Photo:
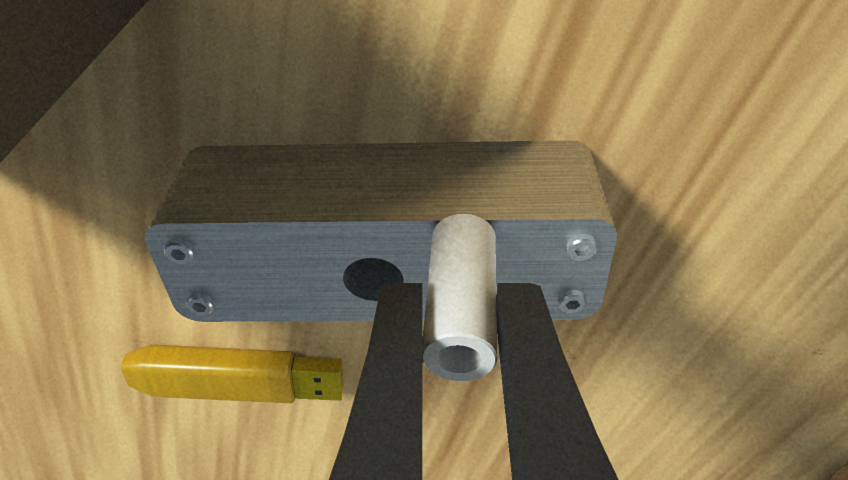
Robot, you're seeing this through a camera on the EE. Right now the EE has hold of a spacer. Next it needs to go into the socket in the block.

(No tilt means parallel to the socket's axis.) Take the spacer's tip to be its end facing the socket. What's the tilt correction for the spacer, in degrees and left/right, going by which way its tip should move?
3° left
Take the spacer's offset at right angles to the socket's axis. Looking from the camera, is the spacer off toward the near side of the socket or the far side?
Near side
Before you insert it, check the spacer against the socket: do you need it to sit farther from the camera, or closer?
Farther
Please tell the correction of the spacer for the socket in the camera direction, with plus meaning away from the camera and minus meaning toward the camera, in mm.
+11.7 mm
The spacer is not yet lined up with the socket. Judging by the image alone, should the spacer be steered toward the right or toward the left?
Toward the left
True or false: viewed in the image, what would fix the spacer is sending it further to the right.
False
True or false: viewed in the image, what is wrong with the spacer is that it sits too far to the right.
True
